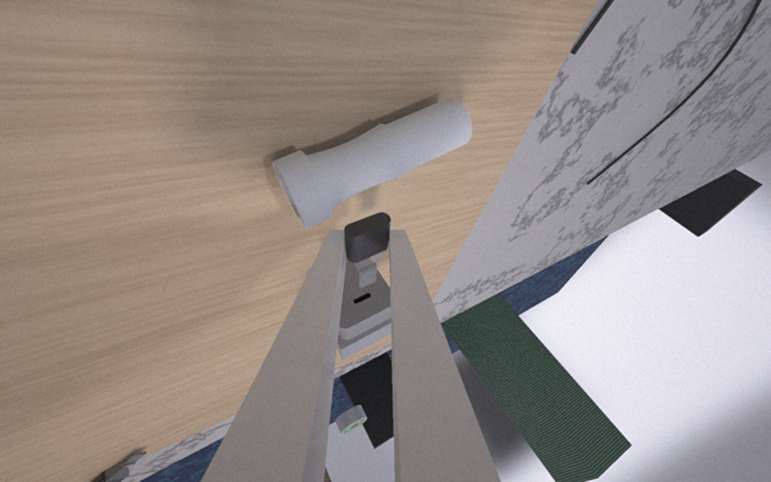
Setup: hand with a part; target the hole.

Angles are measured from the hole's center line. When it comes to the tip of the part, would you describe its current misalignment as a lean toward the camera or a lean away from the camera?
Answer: Toward
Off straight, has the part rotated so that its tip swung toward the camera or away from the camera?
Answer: Toward the camera
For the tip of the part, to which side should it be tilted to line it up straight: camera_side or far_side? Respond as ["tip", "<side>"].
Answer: ["tip", "far_side"]
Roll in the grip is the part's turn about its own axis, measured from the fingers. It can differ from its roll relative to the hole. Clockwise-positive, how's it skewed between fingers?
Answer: -29.8°
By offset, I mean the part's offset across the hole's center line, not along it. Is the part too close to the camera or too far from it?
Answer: Too close
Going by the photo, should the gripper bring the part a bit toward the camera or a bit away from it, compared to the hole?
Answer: A bit away from the camera, 6.3 mm.
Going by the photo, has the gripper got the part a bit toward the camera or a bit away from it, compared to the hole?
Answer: A bit toward the camera, 6.3 mm.
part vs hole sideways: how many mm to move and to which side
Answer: 2.8 mm, left
